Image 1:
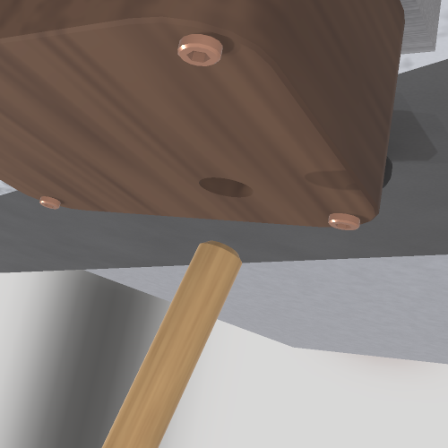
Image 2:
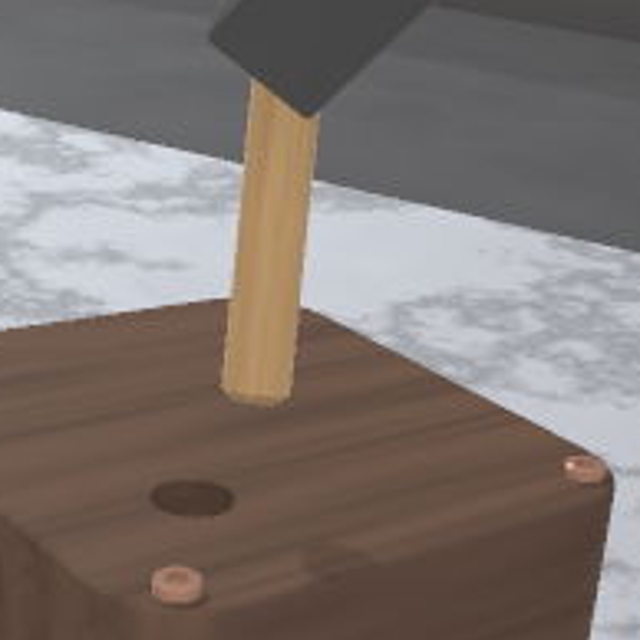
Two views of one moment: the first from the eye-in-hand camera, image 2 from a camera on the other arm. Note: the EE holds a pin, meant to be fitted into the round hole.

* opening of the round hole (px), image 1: (225, 187)
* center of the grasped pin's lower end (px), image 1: (222, 248)
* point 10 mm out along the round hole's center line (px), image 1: (212, 251)
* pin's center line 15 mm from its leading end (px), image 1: (177, 345)
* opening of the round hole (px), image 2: (192, 498)
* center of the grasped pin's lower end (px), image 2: (255, 400)
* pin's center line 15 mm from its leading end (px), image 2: (271, 237)
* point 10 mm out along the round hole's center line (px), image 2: (200, 399)
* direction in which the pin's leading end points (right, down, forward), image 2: [-0.11, 0.99, 0.11]
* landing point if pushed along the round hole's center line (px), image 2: (245, 503)
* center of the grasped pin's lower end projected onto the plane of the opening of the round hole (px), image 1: (236, 178)
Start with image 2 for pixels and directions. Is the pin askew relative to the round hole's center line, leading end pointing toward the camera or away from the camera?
toward
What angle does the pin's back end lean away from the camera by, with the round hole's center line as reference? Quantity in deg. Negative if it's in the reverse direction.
13
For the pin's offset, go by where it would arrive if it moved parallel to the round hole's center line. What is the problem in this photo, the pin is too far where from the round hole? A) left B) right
B
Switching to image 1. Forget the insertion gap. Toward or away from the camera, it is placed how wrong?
Too much toward the camera
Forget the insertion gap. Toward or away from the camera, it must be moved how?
Away from the camera
